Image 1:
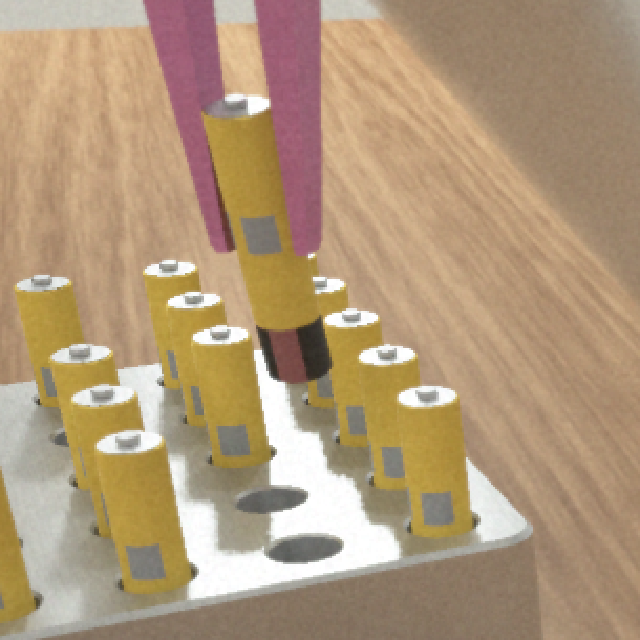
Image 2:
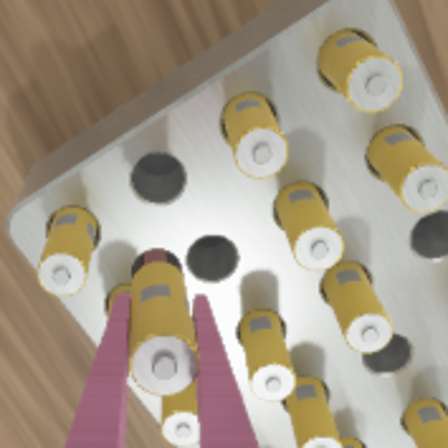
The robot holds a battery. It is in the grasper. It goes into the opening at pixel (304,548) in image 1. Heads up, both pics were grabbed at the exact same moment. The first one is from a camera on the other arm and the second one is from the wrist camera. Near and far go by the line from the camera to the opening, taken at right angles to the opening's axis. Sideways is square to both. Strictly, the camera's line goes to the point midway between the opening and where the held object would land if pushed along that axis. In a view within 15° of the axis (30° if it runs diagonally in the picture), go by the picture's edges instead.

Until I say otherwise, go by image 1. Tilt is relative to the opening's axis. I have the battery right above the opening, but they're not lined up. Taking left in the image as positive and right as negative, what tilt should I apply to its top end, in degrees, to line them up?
-4.4°
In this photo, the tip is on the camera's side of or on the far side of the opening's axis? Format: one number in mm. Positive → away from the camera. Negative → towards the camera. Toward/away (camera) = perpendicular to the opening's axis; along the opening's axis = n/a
+9.3
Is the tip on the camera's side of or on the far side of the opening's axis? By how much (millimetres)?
Far side, 9.3 mm
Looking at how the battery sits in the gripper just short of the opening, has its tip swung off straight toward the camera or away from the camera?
Its tip has swung 6.2° away from the camera.
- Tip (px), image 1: [300, 370]
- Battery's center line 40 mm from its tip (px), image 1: [243, 132]
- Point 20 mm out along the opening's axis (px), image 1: [286, 437]
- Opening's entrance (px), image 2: [158, 179]
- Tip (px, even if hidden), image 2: [157, 272]
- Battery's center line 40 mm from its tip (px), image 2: [163, 354]
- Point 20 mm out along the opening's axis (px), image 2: [157, 211]
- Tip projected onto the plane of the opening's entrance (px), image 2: [158, 220]
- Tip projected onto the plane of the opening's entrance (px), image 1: [324, 524]
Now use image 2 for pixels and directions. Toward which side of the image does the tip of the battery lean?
Left
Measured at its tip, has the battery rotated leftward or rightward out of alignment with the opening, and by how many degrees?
Leftward, 1.6°
